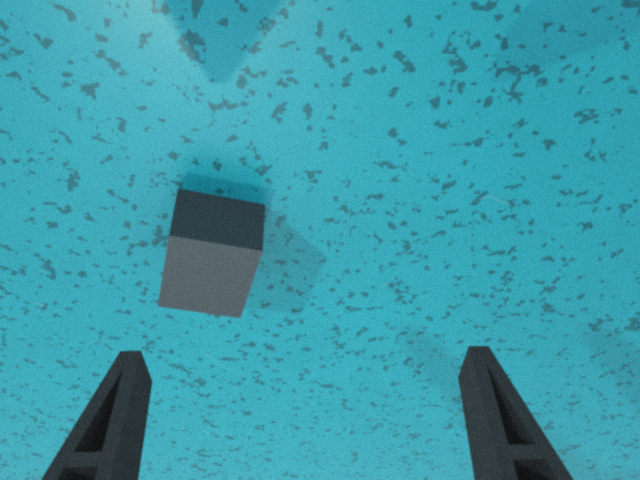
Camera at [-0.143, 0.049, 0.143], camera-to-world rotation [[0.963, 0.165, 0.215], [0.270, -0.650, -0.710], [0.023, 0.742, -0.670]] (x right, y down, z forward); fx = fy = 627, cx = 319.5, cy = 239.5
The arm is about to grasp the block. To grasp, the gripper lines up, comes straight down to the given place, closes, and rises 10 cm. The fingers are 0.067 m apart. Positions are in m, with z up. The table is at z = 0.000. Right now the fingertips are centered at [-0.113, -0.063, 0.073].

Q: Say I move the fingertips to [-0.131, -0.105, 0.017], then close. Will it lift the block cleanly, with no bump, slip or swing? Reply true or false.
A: true
